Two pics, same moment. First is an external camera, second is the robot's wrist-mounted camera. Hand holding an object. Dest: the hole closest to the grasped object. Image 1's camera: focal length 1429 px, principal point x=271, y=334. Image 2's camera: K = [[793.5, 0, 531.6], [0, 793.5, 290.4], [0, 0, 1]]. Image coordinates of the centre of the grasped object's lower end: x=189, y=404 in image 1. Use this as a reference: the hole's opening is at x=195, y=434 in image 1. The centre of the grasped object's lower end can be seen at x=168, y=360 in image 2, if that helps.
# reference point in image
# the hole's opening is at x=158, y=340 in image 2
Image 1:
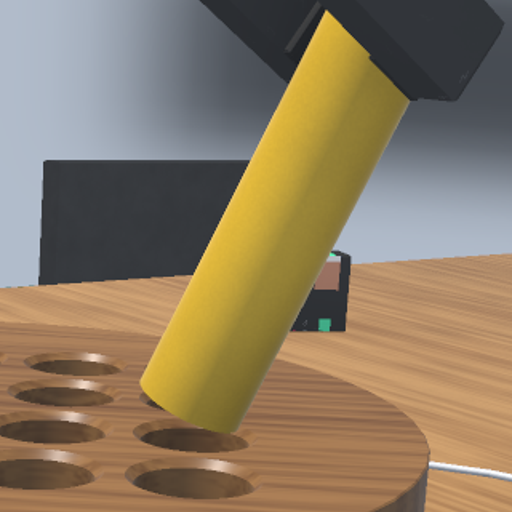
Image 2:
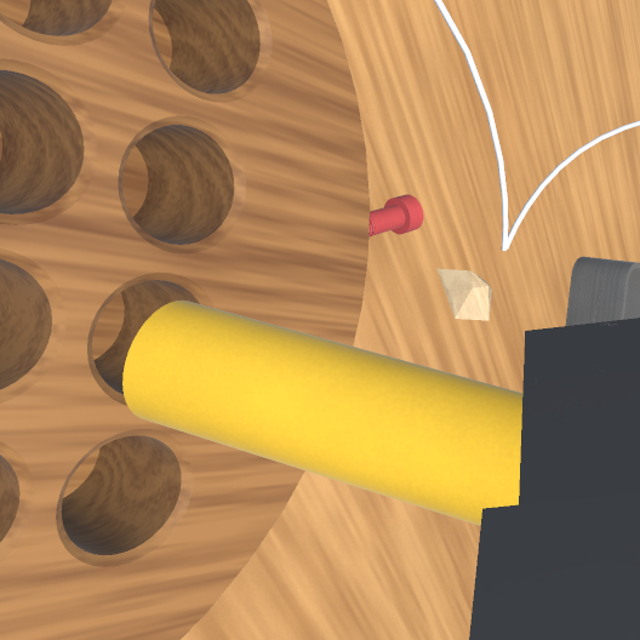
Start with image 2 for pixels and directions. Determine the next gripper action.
Tilt the object's tail end 23° nearer to the camera, pivoting on its tip. Move the object 3.1 mm toward the top of the picture and 1.1 mm further from the camera. Then push it straight in.
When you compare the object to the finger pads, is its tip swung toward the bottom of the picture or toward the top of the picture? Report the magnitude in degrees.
Up, 15°
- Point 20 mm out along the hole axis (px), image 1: x=200, y=348
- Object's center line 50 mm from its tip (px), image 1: x=290, y=206
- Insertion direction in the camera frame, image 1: [-0.07, 0.98, 0.19]
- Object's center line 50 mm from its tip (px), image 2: x=398, y=427
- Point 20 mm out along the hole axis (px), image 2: x=215, y=357
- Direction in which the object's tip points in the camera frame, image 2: [-0.95, -0.23, 0.21]
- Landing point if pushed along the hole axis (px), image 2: x=147, y=353
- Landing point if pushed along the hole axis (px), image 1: x=187, y=437
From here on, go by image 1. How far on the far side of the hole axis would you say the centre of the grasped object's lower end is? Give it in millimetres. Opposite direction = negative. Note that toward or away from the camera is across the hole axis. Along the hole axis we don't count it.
-2.8
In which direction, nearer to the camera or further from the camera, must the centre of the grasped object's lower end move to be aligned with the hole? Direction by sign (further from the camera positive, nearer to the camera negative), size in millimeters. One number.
2.8
